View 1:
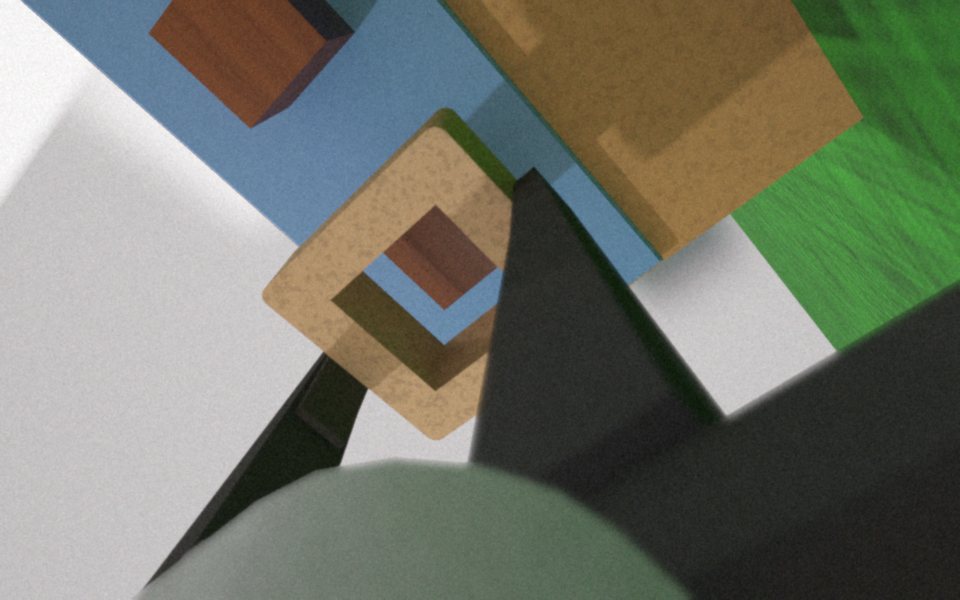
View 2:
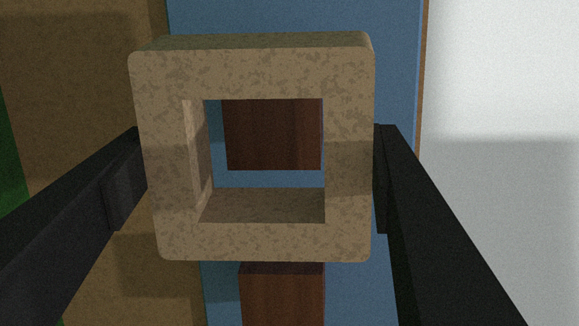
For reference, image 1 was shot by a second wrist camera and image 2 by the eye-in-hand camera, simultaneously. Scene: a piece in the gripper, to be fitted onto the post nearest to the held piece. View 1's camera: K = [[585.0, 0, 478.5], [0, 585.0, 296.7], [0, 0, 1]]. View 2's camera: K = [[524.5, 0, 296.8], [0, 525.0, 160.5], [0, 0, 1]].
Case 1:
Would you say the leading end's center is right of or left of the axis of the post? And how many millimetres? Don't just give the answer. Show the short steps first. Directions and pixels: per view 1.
Leading end at [444, 266], post at [445, 243]
Gap along the axis ≈ 7.8 mm
Pushed straight on, it lands at [449, 247]
Its miss has a component of 5.1 px right
Scale that way ≈ 5.61 px/mm
Offset = 5.1 / 5.61 = 0.9 mm
Answer: 0.9 mm right
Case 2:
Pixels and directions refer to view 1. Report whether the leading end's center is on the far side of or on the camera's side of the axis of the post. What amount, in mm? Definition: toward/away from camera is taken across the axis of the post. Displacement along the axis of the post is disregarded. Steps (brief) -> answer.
View 1: leading end at [444, 266], post at [445, 243]
View 2: leading end at [266, 134], post at [271, 126]
Let g be the gap along the axis, d the offset away from view 1's camera, and s the offset to the right in view 1
s ≈ 0.9 mm
In view 1 it looks 3.8 mm out along the axis: 0.4 g + 0.92 d - 0.01 s = 3.8
In view 2 it looks 1.7 mm out along the axis: 0.36 g - 0.75 d - 0.55 s = 1.7
Solving: g = 7.7 mm, d = 0.8 mm
Answer: 0.8 mm to the far side
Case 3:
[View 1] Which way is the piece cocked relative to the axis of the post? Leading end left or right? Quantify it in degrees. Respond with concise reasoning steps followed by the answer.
Leading end at [444, 266]
10 mm back along its center line: [438, 294]
If it were straight, that would be at [438, 294]
The difference has a component of 0.0 px right
At about 6.58 px/mm, that's 0.0 / 6.58 = 0.0 mm
Its tail end leans asin(0.0 / 10) = 0° that way
Answer: 0°
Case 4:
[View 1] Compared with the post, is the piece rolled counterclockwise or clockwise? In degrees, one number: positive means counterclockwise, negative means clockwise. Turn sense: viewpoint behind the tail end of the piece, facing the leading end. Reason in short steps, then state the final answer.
Across its leading end, its midline runs from [361, 185] to [518, 337]
Matched to the post, that would run from [361, 185] to [518, 337]
So it's rolled about 0°
Answer: 0
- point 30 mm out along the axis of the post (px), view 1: [422, 330]
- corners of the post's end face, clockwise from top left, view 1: [368, 238], [445, 166], [522, 247], [444, 310]
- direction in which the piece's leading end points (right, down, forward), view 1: [0.05, -0.47, 0.88]
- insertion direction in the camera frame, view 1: [0.05, -0.47, 0.88]
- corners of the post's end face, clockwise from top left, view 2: [218, 79], [319, 77], [320, 170], [227, 170]
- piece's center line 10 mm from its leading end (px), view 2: [259, 155]
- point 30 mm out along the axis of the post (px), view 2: [248, 194]
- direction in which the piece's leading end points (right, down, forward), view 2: [0.07, -0.40, 0.91]
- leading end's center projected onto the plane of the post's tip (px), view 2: [271, 120]
